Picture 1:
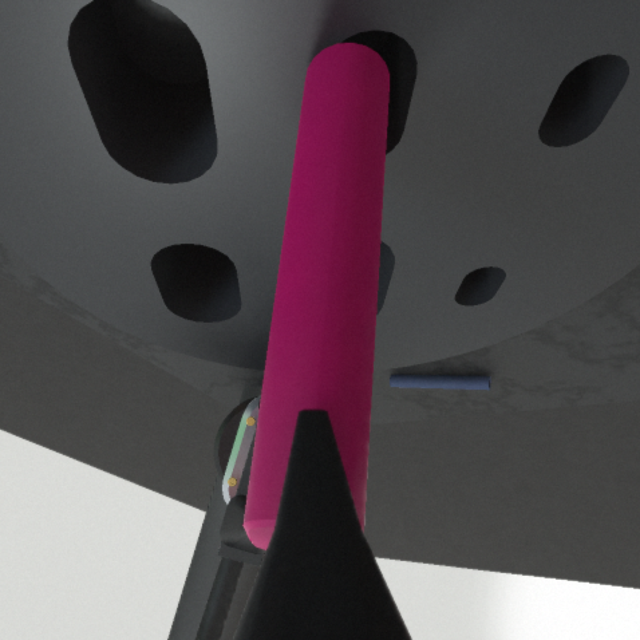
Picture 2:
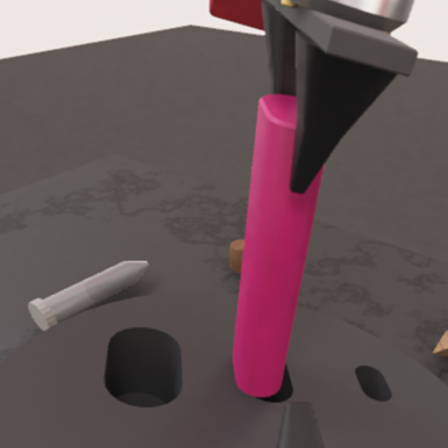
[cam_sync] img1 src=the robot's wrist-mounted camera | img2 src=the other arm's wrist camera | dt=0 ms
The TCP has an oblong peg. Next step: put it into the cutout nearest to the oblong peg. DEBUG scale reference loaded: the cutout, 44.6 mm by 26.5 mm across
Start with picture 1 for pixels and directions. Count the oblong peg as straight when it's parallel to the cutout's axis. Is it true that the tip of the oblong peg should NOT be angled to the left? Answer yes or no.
no

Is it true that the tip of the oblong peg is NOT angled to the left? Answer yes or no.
yes

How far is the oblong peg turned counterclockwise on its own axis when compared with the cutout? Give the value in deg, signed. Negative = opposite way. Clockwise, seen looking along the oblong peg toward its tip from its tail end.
0.0

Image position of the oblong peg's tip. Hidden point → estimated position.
(344, 109)

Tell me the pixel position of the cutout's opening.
(365, 105)

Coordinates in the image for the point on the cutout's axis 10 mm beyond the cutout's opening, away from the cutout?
(367, 130)

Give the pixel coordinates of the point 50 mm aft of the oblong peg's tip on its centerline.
(330, 246)

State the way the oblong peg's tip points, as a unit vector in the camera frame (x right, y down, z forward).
[0.11, -0.92, 0.38]

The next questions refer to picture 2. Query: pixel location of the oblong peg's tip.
(256, 371)

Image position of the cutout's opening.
(266, 374)

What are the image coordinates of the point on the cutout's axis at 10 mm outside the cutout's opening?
(270, 359)

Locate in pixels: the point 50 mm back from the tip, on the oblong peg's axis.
(267, 290)

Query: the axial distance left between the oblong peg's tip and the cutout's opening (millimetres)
1 mm

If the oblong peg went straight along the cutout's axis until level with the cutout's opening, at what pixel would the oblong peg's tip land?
(255, 373)

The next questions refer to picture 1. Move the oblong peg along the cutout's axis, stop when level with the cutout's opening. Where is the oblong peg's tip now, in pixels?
(344, 106)

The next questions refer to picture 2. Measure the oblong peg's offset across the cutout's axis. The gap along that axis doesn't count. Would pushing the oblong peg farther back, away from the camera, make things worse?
No

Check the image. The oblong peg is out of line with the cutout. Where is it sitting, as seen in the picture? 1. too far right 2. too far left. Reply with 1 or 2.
2

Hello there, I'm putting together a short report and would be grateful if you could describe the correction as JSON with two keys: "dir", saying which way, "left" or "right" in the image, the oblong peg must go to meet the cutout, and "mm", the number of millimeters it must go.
{"dir": "right", "mm": 6}
